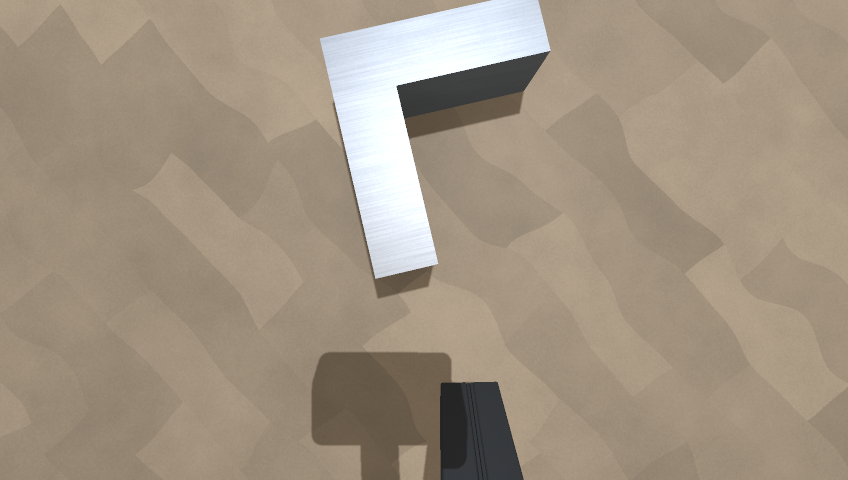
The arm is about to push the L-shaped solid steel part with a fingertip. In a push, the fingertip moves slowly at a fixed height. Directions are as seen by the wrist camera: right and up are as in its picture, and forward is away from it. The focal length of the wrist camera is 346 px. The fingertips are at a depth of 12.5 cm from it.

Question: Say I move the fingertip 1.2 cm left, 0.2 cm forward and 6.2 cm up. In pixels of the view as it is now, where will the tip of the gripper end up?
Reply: [434, 221]

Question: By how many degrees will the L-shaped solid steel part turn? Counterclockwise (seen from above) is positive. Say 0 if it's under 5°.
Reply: 0

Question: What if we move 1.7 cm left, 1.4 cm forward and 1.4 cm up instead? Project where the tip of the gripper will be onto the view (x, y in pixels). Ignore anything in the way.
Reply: [421, 343]
